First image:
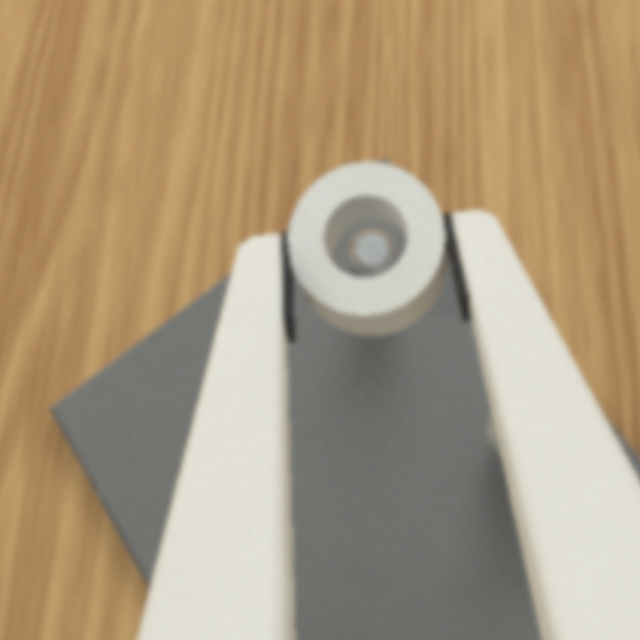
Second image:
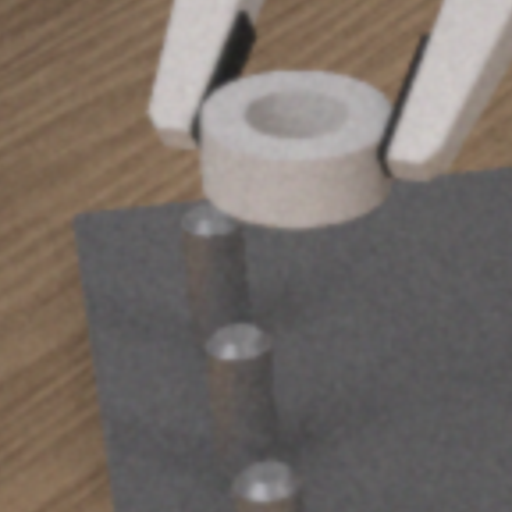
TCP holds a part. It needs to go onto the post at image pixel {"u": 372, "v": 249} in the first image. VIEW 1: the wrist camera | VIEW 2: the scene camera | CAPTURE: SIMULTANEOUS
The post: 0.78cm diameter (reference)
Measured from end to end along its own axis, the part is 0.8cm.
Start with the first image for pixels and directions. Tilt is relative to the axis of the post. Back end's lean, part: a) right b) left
b
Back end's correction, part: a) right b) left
a
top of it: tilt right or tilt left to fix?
right
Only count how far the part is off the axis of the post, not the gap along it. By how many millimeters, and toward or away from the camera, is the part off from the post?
12 mm toward the camera.
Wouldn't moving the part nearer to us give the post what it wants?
No
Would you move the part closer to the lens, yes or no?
No
